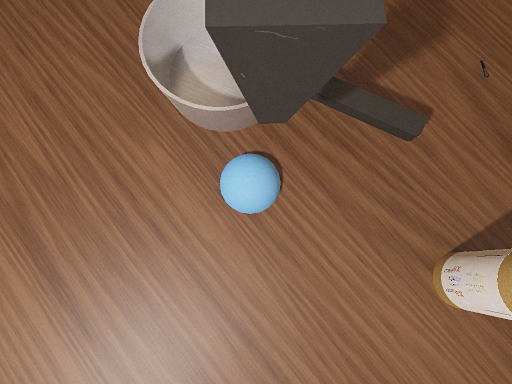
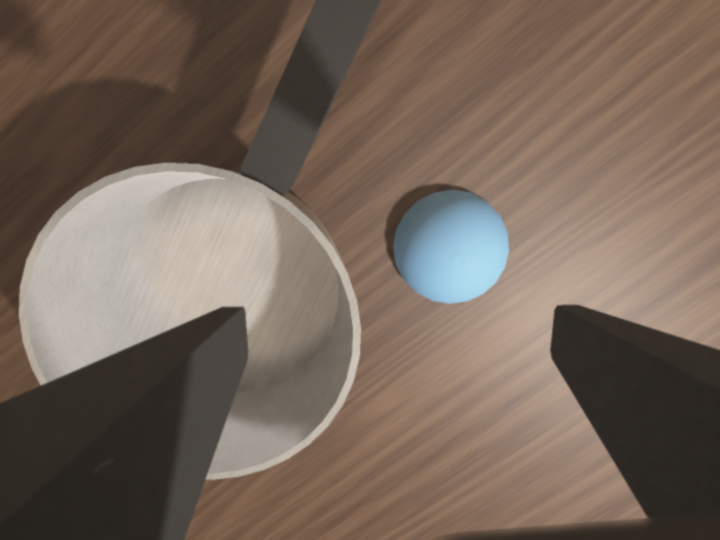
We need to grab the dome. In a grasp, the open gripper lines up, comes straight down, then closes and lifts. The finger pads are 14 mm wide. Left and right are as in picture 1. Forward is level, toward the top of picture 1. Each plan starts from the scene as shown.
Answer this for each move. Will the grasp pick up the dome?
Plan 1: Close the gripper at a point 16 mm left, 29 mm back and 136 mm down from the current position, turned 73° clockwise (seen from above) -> No
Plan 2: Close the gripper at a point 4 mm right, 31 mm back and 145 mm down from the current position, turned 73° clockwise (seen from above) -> No
